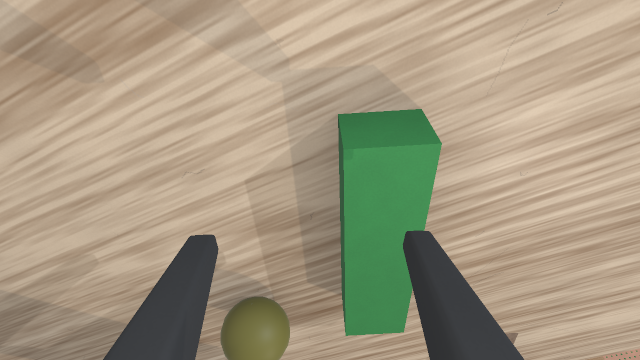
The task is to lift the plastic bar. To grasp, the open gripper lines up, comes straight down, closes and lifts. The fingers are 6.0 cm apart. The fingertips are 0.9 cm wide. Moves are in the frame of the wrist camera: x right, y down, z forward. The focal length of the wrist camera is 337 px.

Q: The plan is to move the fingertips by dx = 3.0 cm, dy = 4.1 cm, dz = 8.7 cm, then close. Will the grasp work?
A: Yes

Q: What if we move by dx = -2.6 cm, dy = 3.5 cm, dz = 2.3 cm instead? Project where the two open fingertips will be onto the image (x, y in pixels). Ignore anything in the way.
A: (167, 323) and (323, 319)

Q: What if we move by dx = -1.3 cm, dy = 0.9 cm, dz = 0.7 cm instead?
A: (185, 265) and (362, 261)

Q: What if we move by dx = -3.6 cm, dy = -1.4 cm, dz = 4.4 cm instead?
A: (167, 192) and (301, 190)

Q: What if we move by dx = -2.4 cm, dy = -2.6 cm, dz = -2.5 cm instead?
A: (89, 156) and (334, 153)

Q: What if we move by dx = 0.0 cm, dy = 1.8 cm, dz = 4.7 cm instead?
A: (248, 263) and (379, 260)

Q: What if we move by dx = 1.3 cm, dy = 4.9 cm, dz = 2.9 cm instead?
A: (270, 351) and (417, 347)

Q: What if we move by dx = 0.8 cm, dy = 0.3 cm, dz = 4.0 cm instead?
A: (264, 231) and (400, 229)
